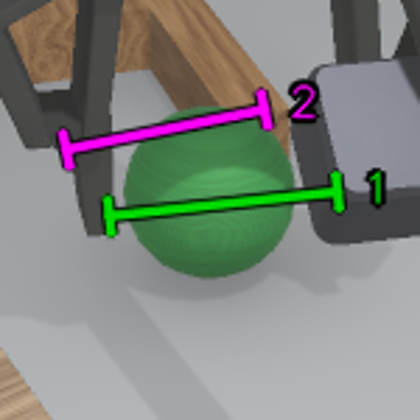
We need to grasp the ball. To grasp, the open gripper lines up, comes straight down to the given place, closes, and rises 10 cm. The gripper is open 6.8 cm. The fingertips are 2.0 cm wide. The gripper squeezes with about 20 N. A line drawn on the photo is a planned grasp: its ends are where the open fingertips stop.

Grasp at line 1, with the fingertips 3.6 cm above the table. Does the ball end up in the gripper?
No
